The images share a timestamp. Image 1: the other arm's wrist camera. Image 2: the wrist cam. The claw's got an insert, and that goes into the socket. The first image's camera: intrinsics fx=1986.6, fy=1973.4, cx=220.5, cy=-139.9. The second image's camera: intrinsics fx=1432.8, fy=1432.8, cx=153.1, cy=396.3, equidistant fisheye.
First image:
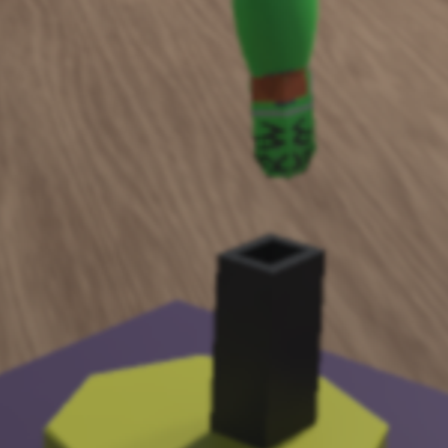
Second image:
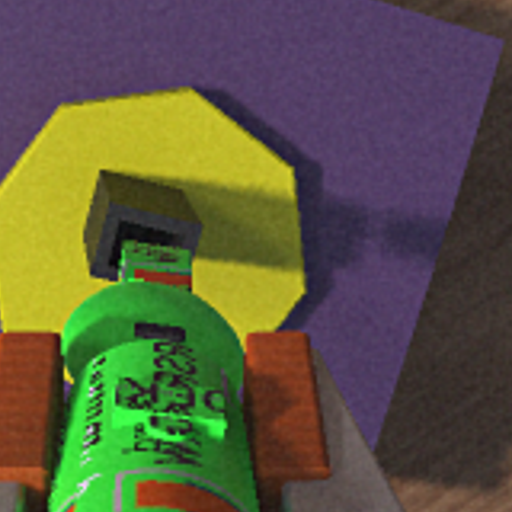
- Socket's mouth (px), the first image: (271, 252)
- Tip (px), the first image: (286, 174)
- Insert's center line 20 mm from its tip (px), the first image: (277, 32)
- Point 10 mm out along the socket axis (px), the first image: (274, 184)
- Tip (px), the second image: (153, 258)
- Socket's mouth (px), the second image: (146, 250)
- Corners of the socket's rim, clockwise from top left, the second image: (119, 219), (185, 235), (172, 282), (107, 266)
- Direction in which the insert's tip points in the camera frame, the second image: [0.00, -0.45, 0.89]
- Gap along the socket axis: 12 mm
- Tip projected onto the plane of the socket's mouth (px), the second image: (146, 238)
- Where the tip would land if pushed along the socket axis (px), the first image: (283, 254)
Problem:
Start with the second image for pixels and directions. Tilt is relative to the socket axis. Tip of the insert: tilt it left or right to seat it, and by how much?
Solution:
Left by 4.7°
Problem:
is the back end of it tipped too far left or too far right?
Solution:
left
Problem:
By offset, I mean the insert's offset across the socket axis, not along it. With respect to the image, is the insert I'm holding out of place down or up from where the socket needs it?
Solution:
up
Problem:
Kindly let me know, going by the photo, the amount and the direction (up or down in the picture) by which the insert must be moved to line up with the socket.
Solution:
Down, 2 mm
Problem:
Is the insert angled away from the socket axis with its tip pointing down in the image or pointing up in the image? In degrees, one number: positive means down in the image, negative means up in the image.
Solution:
-8.5
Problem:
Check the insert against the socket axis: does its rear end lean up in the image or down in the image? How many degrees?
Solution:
Down, 8.5 degrees
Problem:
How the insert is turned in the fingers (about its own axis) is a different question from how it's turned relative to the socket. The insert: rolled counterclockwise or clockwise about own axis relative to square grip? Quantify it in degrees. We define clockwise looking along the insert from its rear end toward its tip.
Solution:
Clockwise, 8.7 degrees
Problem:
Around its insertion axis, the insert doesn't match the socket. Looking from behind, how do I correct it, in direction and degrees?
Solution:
Clockwise by 7.0°
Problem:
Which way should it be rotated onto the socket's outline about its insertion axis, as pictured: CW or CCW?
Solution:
CW
